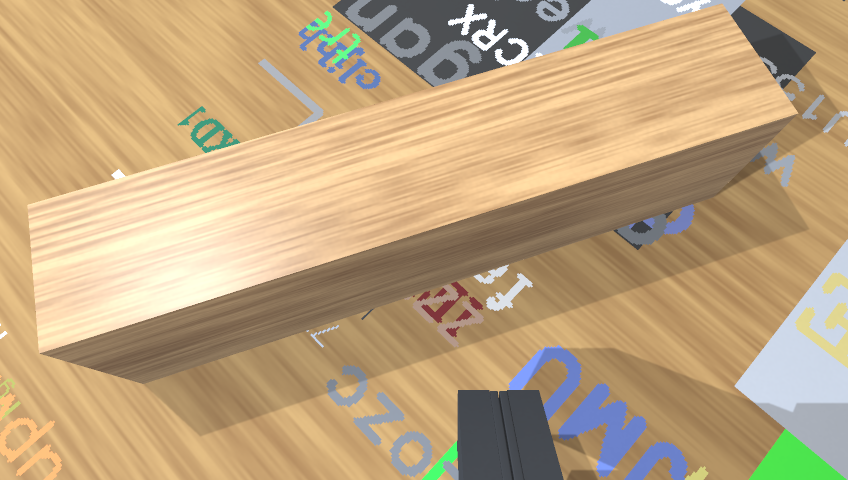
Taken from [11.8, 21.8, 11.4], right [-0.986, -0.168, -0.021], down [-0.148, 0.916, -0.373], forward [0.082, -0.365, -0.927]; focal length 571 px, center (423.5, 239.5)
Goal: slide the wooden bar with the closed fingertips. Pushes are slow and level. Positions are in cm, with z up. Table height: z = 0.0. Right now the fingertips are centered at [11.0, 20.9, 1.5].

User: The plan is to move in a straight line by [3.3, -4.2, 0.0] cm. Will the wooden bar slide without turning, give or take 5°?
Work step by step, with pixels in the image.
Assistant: The push goes from [496, 420] to [355, 169].
In the image, it goes mostly up.
The center of mass is at [422, 200].
The push's line passes left of the center of mass.
Pushing up, left of the center of mass, turns it clockwise.
Answer: No
